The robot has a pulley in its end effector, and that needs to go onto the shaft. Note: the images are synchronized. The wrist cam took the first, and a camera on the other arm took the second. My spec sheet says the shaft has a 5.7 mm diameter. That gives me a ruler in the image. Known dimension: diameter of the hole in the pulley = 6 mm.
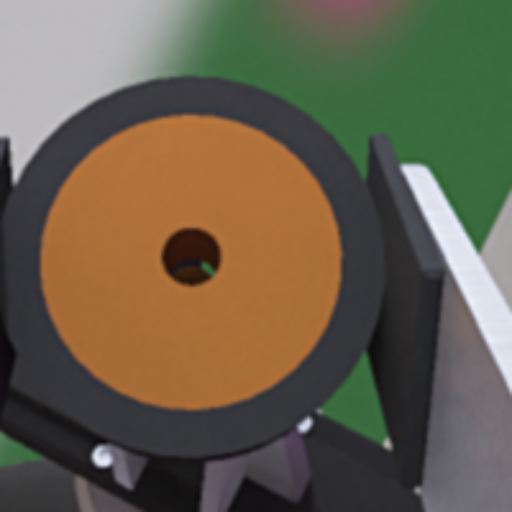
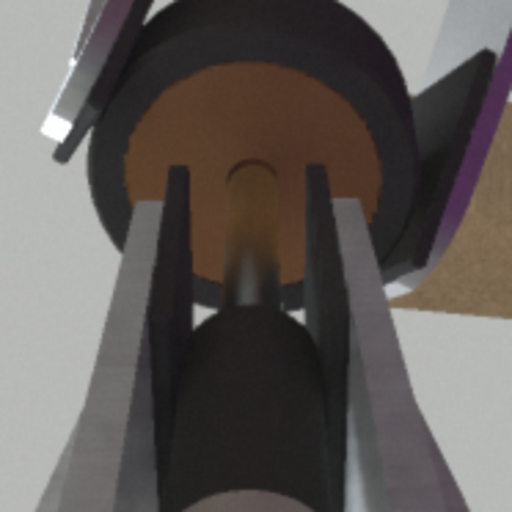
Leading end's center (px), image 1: (191, 285)
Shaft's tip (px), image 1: (191, 290)
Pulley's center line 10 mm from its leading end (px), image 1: (191, 266)
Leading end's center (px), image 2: (253, 181)
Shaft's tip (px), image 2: (252, 188)
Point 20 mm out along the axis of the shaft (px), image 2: (253, 124)
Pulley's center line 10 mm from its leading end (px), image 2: (256, 142)
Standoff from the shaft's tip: 1.8 mm
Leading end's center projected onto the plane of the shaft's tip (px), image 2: (252, 187)
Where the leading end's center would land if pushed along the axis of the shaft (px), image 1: (191, 290)
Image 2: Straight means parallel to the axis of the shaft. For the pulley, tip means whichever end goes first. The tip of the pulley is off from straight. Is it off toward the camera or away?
away
